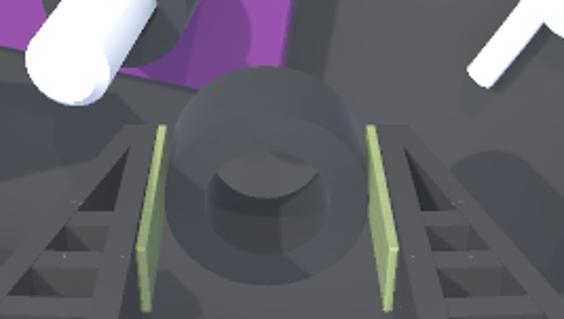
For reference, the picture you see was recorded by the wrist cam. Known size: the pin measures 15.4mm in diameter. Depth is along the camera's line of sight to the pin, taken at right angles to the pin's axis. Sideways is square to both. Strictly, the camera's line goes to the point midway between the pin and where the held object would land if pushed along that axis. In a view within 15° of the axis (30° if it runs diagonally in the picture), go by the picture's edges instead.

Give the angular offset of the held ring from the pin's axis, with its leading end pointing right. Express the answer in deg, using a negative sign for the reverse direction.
-7

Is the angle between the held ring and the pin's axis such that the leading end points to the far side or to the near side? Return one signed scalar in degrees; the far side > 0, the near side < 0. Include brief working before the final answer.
Leading end at (266, 149)
10 mm back along its center line: (266, 183)
If it were straight, that would be at (254, 188)
The difference has a component of 8.8 px to the near side
At about 5.28 px/mm, that's 8.8 / 5.28 = 1.7 mm
Its tail end leans asin(1.7 / 10) = 10° that way, so its leading end points to the far side
Final answer: 10

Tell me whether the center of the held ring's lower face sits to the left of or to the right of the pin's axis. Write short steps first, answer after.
Leading end at (266, 149), pin at (63, 73)
Gap along the axis ≈ 9.2 mm
Pushed straight on, it lands at (276, 117)
Its miss has a component of 211.6 px right
Scale that way ≈ 6.0 px/mm
Offset = 211.6 / 6.0 = 35.3 mm
Final answer: Right

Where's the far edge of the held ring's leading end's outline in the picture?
(228, 220)

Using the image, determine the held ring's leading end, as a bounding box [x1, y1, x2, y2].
[172, 64, 360, 227]

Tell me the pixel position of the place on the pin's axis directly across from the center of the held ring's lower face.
(43, 102)
